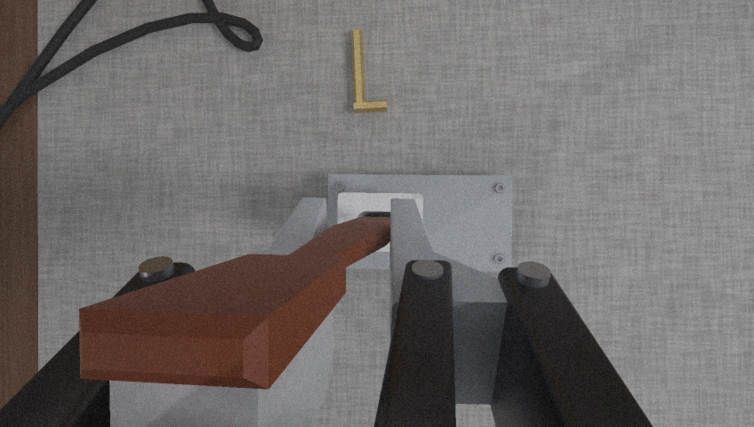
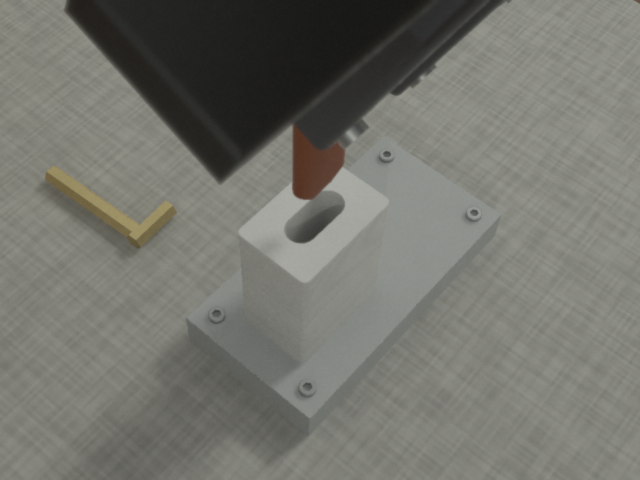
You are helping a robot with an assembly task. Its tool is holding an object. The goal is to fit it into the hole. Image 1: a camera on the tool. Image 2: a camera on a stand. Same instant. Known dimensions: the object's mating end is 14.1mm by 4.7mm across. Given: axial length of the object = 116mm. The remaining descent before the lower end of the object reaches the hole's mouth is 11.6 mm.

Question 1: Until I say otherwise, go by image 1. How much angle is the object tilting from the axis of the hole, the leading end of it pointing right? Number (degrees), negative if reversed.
+4

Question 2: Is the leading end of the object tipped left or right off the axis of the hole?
right

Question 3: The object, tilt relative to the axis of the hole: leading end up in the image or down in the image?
up

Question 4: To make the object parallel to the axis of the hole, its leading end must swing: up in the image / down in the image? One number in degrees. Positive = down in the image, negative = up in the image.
+3
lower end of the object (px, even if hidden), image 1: (378, 223)
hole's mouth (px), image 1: (379, 222)
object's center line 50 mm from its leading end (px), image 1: (354, 238)
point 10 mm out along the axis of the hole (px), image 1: (378, 222)
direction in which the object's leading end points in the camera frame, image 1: [0.10, -0.04, 0.99]
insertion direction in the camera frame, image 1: [0.04, 0.01, 1.00]
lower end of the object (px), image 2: (317, 186)
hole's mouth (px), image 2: (314, 216)
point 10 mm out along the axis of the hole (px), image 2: (316, 189)
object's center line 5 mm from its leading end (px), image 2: (318, 173)
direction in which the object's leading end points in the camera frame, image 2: [-0.03, 0.49, 0.87]
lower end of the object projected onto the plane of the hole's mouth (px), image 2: (316, 217)
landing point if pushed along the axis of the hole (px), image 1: (379, 223)

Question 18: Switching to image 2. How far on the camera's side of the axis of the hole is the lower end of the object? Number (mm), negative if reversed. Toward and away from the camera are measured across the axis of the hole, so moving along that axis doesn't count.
+0.2
